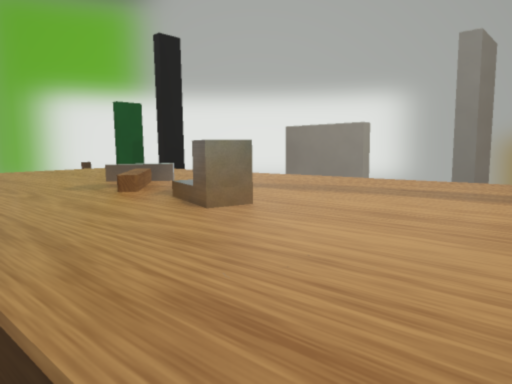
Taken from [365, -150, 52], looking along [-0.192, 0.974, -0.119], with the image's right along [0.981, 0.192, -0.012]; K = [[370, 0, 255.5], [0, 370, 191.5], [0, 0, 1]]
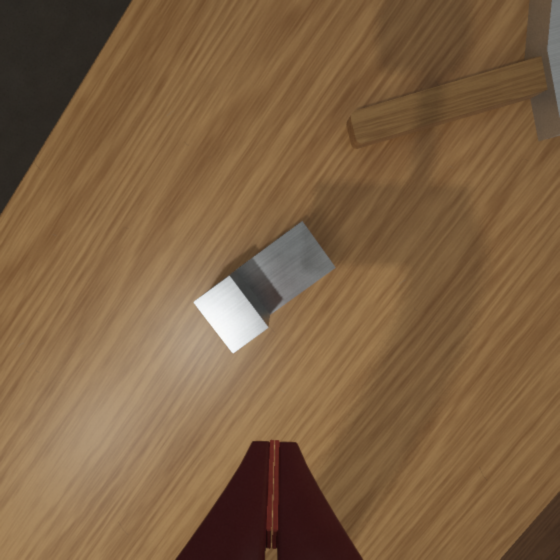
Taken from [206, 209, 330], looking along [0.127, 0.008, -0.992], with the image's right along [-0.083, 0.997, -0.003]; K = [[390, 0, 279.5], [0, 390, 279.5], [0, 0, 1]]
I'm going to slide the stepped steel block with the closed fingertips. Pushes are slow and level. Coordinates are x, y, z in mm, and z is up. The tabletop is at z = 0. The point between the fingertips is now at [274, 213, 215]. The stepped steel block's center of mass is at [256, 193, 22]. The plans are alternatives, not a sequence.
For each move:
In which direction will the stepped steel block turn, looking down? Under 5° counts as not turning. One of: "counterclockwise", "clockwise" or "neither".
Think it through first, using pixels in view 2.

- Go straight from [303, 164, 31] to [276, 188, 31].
Center of mass: [255, 291]
Path: [214, 348] to [247, 317]
Looking along the push, its line passes 10 mm right of the center of mass.
Pushing on the right turns it counterclockwise.
Answer: counterclockwise

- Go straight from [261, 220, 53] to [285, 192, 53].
Center of mass: [255, 291]
Path: [289, 307] to [249, 336]
Looking along the push, its line passes 21 mm left of the center of mass.
Pushing on the left turns it clockwise.
Answer: clockwise

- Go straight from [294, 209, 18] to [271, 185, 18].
Center of mass: [255, 291]
Path: [272, 337] to [245, 307]
Looking along the push, its line passes 15 mm left of the center of mass.
Pushing on the left turns it clockwise.
Answer: clockwise

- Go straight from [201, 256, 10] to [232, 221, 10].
Center of mass: [255, 291]
Path: [339, 228] to [292, 262]
The line of the push goes through the center of mass.
That leaves almost no lever to turn it.
Answer: neither
